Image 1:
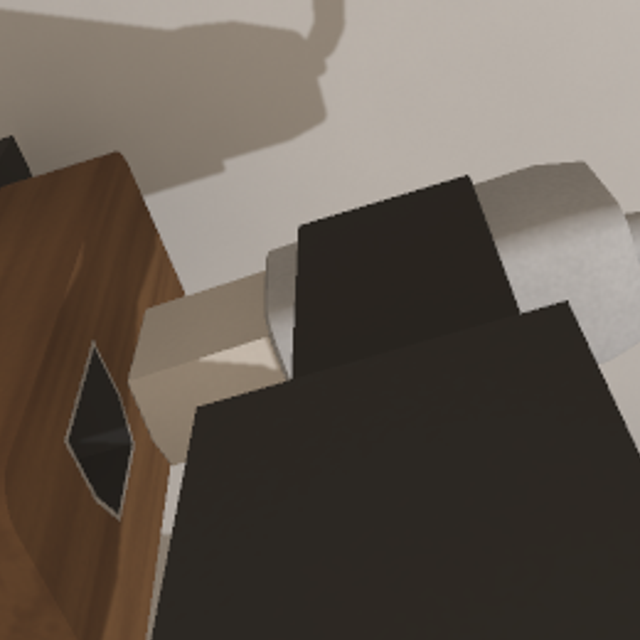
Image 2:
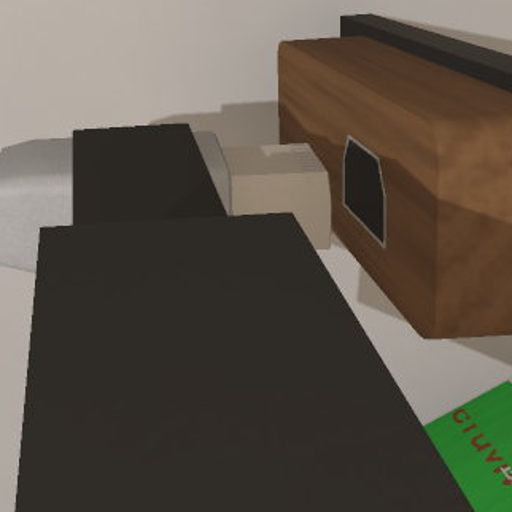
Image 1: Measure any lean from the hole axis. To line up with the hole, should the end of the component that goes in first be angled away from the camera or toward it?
away
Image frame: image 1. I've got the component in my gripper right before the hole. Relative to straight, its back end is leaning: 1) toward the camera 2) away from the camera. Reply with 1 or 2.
2
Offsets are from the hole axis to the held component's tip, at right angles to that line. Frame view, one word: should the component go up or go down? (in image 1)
down
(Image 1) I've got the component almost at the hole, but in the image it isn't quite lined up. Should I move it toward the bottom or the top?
bottom
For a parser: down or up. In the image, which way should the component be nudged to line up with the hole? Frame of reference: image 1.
down
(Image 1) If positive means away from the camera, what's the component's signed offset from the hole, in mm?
+1.4 mm
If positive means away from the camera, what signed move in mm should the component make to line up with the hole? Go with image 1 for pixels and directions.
-1.4 mm
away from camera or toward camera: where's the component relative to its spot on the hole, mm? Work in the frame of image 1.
away from camera, 1.4 mm
